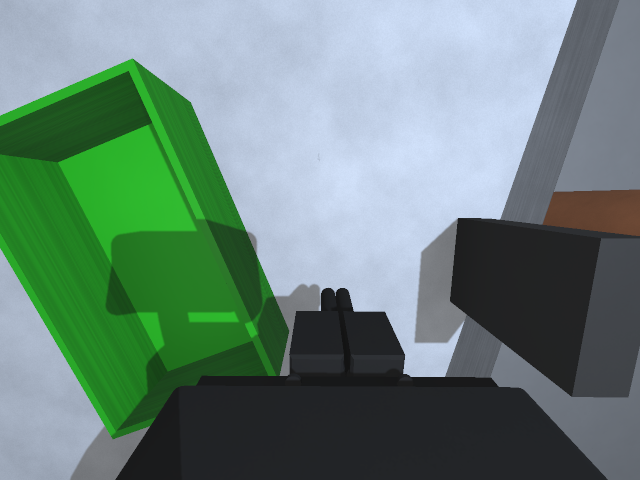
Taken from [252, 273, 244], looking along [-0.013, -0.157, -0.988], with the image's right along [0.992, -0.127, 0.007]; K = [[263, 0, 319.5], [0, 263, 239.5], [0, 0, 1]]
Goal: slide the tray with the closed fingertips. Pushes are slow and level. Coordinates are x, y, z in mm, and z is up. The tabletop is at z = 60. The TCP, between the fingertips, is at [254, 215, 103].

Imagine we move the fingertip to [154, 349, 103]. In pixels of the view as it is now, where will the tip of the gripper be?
[99, 68]

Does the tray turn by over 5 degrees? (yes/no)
yes

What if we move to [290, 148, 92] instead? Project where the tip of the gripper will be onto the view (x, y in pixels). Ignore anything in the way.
[401, 386]
